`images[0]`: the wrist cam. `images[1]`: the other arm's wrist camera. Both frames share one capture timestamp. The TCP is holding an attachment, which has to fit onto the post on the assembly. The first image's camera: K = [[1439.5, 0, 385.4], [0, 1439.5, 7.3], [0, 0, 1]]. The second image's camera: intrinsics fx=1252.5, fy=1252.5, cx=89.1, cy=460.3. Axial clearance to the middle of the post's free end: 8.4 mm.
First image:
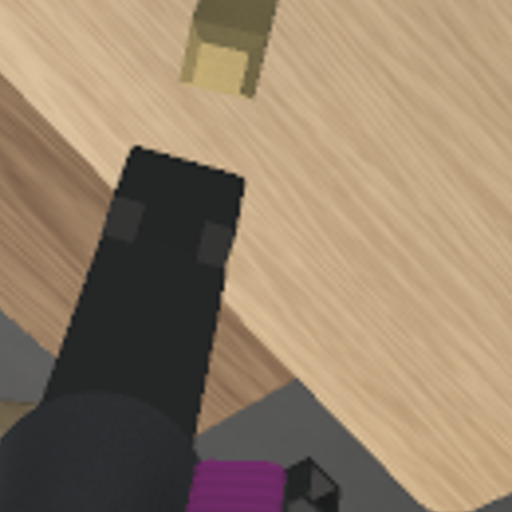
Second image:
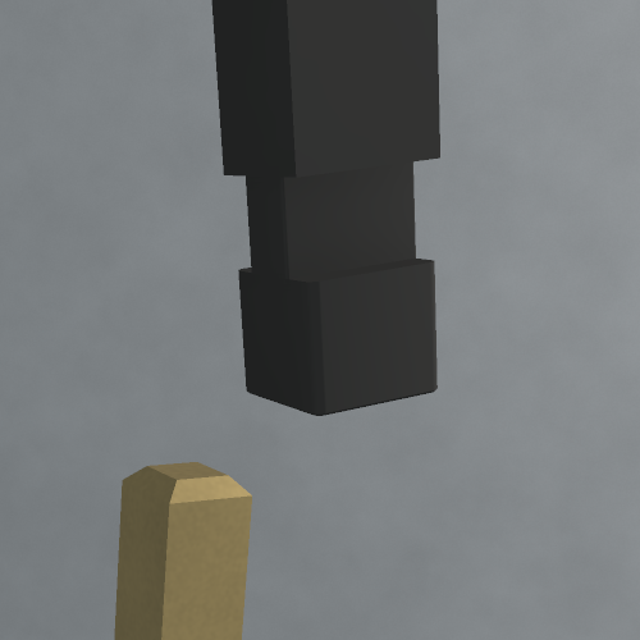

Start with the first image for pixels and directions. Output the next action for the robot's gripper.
Swing the attachment's rear end 8° further from the camera, pivoting on its leading end. Turn it 4° anticlockwise, as seen from its rear end. Move the attachment 19.1 mm nearer to the camera. Then push it straight on.
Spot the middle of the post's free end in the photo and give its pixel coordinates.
(220, 67)
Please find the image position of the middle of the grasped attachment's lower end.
(174, 210)
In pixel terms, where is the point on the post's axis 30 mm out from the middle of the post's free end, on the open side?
(181, 198)
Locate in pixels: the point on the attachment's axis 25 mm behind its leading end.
(146, 310)
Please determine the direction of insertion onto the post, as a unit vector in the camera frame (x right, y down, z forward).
[0.06, -0.48, 0.87]
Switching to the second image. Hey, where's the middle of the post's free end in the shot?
(187, 470)
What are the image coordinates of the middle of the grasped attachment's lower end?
(339, 391)
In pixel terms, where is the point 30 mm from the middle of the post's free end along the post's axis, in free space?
(204, 197)
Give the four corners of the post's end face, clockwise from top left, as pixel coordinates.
(146, 465), (197, 461), (228, 475), (177, 479)
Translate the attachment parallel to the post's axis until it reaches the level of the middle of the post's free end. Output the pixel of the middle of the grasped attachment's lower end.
(332, 462)
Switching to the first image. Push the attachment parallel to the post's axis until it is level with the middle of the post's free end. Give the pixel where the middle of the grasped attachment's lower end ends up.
(185, 174)
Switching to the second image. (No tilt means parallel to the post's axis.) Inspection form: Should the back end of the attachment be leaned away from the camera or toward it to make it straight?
The back end should be leaned 4° away from the camera.
